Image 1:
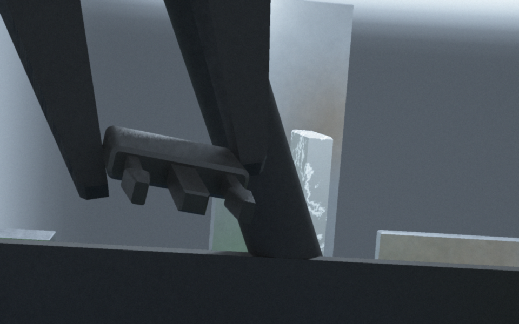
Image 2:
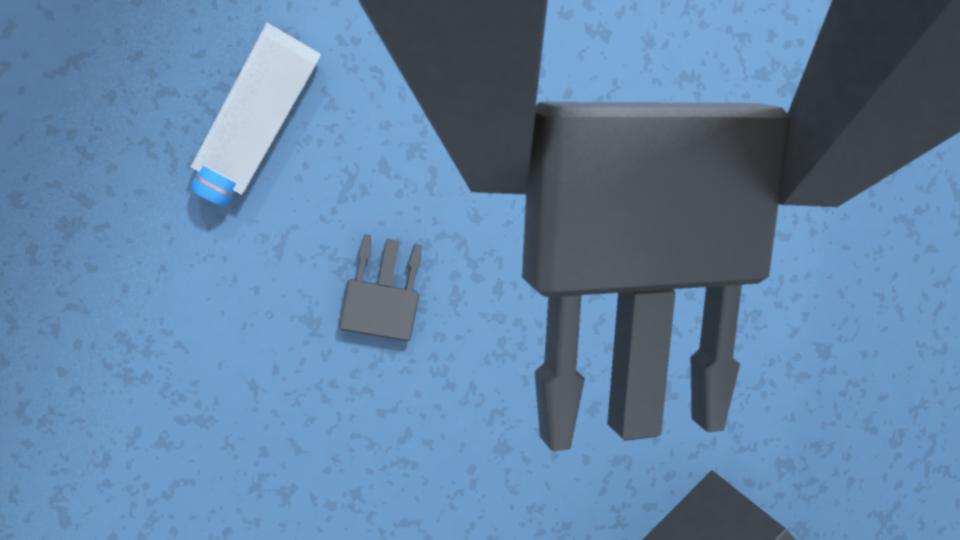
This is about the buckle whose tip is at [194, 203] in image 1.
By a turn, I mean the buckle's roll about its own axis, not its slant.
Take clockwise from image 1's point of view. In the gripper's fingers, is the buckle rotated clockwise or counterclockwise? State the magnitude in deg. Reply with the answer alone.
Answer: Clockwise, 19°
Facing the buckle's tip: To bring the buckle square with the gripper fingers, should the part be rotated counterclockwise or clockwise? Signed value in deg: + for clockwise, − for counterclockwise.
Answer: -19
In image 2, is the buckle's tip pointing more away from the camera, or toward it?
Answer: Away
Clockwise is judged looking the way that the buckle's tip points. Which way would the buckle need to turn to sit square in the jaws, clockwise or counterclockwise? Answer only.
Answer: Clockwise
